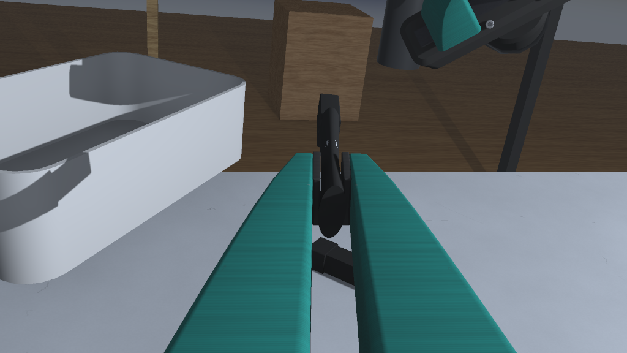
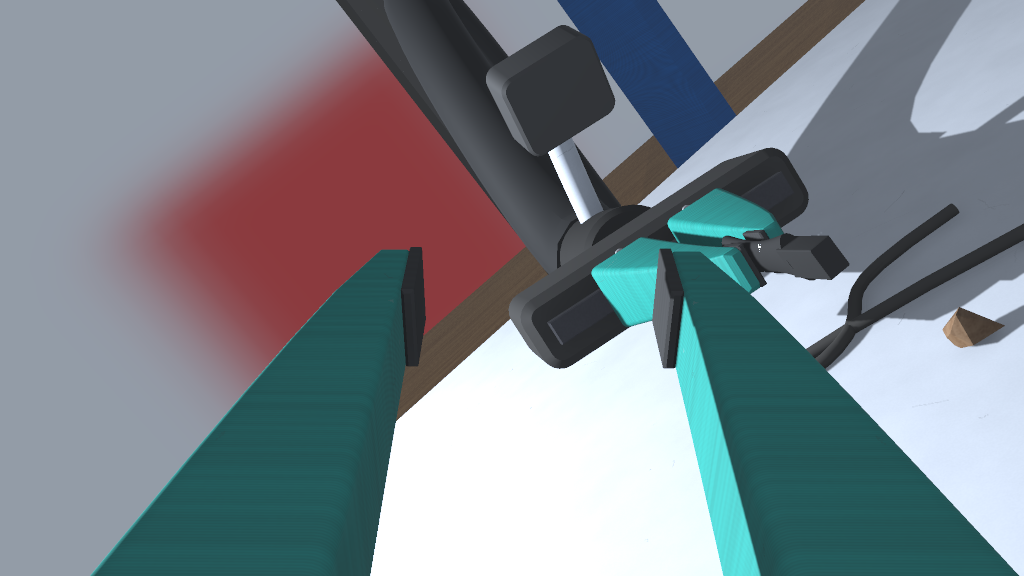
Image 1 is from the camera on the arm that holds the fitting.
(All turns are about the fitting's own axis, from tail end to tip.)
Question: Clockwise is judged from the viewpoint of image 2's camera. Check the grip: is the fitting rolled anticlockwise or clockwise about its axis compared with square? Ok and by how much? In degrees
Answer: Anticlockwise, 6°
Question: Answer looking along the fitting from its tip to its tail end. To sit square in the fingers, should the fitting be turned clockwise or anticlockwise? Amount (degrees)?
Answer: Clockwise, 6°
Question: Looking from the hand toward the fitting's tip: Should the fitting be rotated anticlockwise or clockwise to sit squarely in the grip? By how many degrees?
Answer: Anticlockwise, 6°
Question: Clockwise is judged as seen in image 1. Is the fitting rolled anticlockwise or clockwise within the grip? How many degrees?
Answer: Clockwise, 6°
